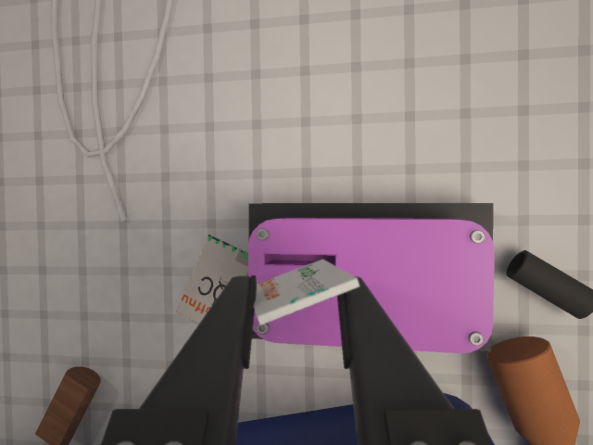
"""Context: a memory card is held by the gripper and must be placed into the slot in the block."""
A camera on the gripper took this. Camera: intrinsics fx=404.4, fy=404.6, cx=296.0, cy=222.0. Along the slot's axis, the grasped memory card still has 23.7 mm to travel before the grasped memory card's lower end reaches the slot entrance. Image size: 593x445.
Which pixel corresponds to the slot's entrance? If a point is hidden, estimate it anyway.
x=299, y=259
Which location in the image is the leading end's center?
x=286, y=276
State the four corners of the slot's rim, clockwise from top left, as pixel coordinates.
x=264, y=254, x=335, y=255, x=335, y=266, x=264, y=264
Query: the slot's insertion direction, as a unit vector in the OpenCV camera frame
[0.16, -0.03, 0.99]
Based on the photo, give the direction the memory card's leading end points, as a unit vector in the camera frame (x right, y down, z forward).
[-0.18, -0.04, 0.98]
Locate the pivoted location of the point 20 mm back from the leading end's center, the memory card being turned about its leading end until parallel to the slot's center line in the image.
x=272, y=288
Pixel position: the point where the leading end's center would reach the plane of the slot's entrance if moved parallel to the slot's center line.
x=299, y=265
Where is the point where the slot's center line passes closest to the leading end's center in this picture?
x=287, y=269
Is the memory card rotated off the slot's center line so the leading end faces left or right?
Left
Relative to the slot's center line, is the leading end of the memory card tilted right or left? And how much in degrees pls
20° left
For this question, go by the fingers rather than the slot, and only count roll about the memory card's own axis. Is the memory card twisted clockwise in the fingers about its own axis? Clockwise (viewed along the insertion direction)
No
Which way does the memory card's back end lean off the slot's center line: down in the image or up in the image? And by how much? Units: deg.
1° down
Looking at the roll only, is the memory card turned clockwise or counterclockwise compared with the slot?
Counterclockwise
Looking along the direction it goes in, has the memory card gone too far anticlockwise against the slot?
Yes
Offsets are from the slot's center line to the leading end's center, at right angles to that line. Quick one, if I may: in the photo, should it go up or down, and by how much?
Up, 2.0 mm
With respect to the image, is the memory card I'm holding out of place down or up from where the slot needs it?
down
